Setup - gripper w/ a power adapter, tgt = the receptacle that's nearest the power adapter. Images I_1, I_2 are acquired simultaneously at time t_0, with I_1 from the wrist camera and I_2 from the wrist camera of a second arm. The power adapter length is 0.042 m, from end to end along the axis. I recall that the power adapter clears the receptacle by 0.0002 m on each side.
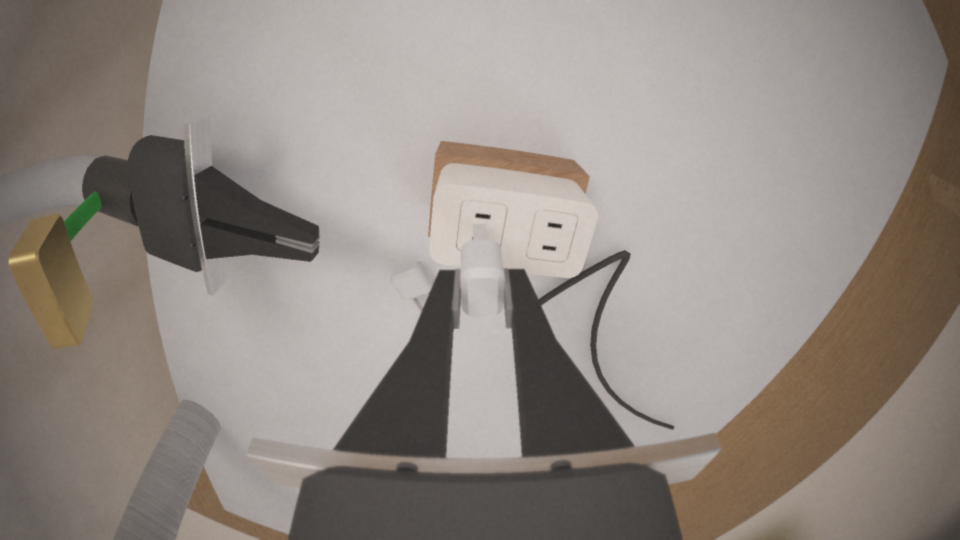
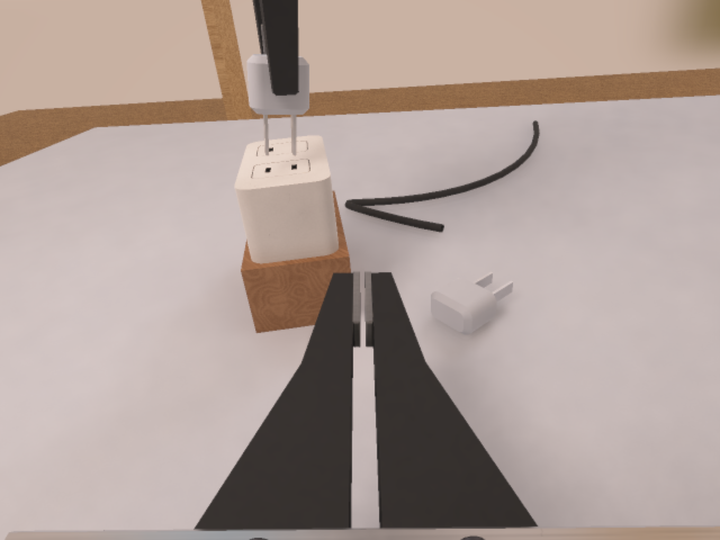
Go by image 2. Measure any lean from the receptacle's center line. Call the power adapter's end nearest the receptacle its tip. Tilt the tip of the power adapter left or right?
Right

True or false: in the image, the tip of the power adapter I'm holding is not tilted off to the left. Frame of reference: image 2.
False

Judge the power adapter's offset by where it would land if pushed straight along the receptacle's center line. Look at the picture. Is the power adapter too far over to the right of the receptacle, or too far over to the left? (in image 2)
right

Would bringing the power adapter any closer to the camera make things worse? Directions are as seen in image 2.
Yes
